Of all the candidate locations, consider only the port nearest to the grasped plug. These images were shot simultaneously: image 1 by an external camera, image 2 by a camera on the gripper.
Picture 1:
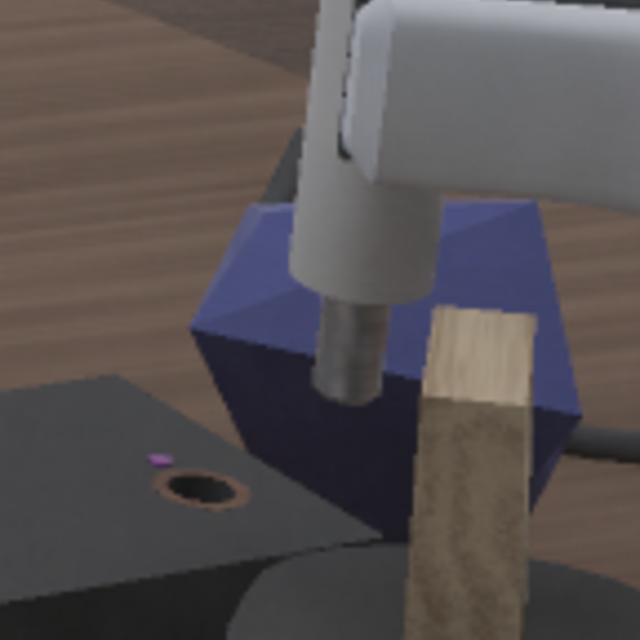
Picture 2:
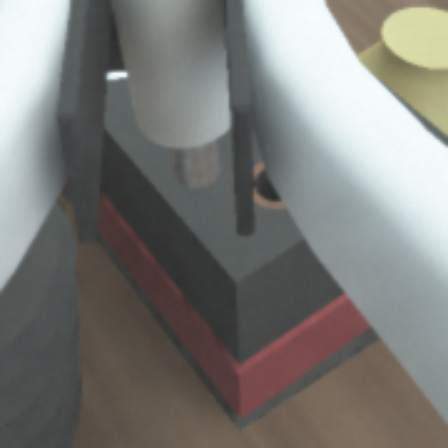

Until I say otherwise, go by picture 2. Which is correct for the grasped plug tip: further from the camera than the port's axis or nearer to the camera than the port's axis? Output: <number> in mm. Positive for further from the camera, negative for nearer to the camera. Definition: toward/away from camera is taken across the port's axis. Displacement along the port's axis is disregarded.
-9.9
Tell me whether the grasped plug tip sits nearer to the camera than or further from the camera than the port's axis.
Nearer
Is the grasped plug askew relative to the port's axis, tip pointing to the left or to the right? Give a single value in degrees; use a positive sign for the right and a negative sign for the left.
4
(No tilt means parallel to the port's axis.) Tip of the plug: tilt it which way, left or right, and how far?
4° to the left
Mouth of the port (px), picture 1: [201, 489]
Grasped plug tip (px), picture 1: [345, 394]
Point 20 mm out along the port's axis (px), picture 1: [225, 272]
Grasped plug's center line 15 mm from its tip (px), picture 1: [366, 230]
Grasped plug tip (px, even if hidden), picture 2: [198, 174]
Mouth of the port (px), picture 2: [276, 183]
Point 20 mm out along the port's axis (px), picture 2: [276, 74]
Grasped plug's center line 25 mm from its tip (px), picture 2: [170, 14]
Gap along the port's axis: 13.9 mm
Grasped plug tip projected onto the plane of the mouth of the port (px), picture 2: [203, 248]
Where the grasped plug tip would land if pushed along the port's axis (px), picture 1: [327, 549]
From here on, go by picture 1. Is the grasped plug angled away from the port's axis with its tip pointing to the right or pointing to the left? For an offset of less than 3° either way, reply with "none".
none
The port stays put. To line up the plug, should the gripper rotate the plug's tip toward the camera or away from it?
Rotate the tip 4° toward the camera.
